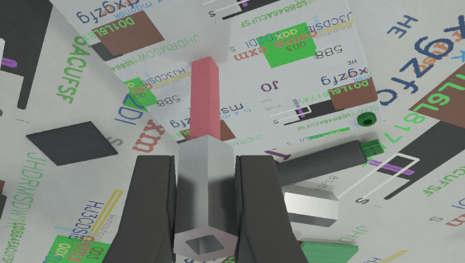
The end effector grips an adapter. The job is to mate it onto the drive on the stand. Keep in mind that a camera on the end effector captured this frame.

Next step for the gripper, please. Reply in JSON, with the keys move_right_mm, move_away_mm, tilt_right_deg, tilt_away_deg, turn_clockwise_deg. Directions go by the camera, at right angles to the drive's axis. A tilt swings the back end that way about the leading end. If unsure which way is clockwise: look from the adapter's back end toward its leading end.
{"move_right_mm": 0.0, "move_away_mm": 0.0, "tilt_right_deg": 0, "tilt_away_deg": 6, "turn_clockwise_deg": 0}
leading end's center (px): (205,154)
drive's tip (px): (205,141)
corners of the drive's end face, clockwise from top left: (191,138), (210,133), (218,144), (200,149)
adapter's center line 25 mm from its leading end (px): (205,242)

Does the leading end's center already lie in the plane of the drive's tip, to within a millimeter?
no
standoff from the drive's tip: 3.9 mm
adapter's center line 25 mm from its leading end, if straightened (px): (204,248)
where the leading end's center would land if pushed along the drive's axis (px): (205,141)
